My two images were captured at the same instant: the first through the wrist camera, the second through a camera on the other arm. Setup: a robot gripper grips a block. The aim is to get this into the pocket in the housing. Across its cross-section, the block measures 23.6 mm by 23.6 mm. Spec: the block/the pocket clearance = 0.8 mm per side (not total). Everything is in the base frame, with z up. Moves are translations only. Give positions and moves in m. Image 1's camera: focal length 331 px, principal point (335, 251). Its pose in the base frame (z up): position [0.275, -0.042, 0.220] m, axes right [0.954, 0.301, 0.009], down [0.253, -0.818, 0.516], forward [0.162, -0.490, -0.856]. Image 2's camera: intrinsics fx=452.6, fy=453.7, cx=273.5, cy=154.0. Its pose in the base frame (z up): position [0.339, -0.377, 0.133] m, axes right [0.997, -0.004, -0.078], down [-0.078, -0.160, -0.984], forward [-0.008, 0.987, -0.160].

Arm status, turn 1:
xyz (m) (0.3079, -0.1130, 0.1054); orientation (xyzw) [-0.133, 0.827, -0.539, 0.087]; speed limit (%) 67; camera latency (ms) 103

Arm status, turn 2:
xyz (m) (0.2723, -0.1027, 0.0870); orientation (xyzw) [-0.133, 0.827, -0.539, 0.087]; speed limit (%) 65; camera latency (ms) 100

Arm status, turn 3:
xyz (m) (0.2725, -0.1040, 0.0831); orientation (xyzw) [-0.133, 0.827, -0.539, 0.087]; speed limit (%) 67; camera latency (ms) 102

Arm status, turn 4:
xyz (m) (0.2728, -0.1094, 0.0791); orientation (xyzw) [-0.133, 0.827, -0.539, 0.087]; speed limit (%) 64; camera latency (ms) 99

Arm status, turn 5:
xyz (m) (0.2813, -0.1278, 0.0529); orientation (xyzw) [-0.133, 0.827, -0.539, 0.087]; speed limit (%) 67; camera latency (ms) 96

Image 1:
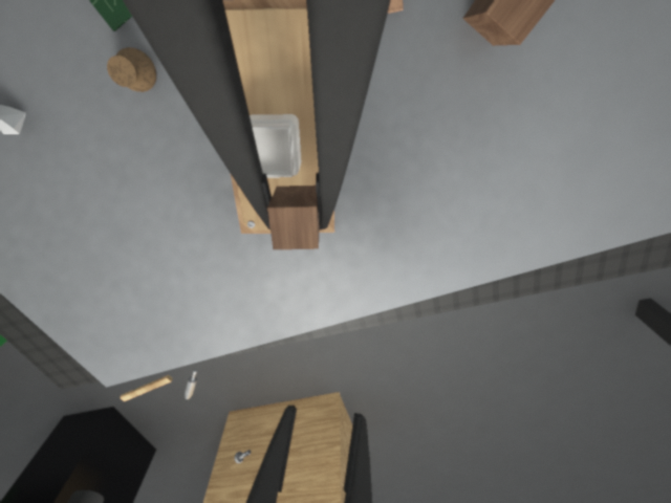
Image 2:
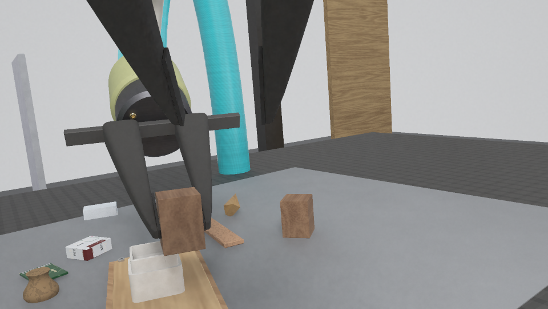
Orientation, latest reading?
[-0.133, 0.827, -0.539, 0.087]
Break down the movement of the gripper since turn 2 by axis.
(0.0090, -0.0251, -0.0341)
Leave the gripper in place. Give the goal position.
(0.2813, -0.1278, 0.0529)
